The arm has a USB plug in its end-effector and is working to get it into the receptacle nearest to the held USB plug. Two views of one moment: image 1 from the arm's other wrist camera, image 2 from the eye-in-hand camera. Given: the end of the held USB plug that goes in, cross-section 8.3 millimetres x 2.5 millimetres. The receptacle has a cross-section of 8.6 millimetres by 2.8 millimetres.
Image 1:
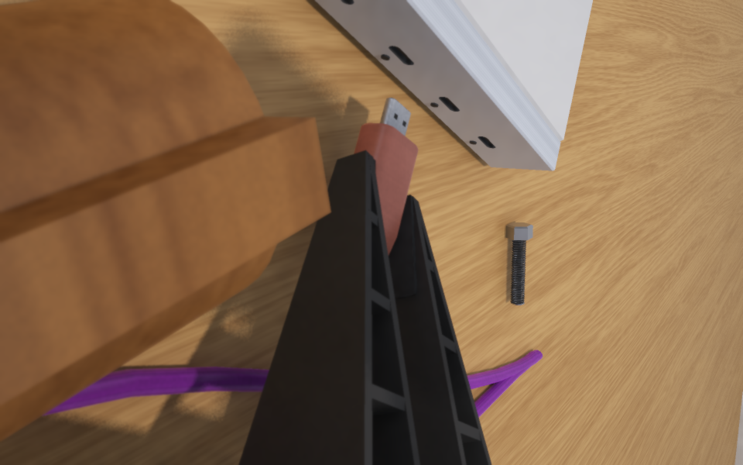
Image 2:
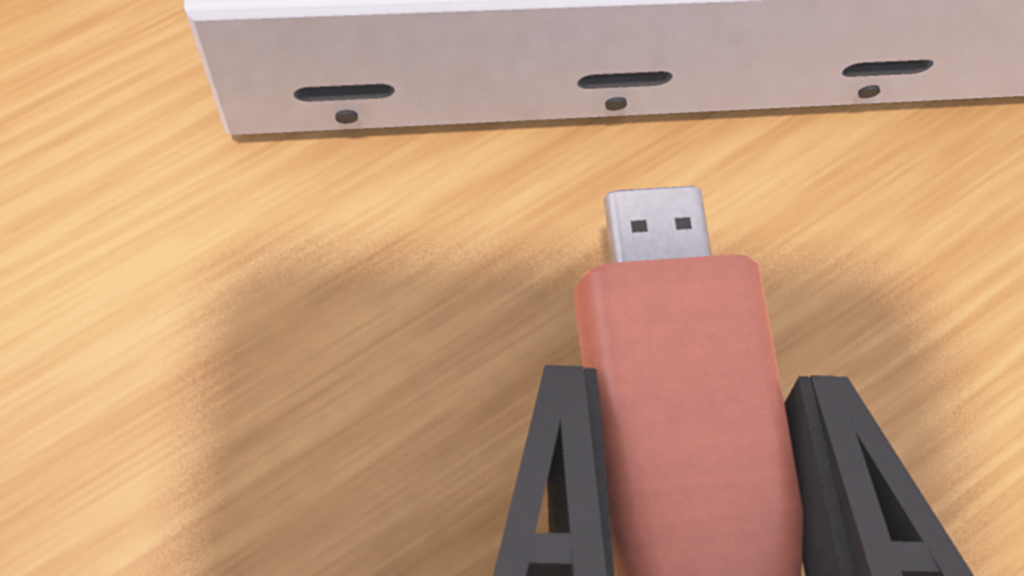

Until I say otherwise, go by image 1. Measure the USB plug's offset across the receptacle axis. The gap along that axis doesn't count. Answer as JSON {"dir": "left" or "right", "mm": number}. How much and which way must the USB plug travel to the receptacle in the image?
{"dir": "left", "mm": 2.1}
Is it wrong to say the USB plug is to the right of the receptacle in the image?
No
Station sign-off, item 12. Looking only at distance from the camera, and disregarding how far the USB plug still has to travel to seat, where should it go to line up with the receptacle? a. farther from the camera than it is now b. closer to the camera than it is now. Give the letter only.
a
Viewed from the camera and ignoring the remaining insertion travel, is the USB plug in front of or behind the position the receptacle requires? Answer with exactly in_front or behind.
in_front
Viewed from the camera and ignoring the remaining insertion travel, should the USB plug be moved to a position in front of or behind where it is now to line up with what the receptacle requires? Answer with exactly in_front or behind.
behind
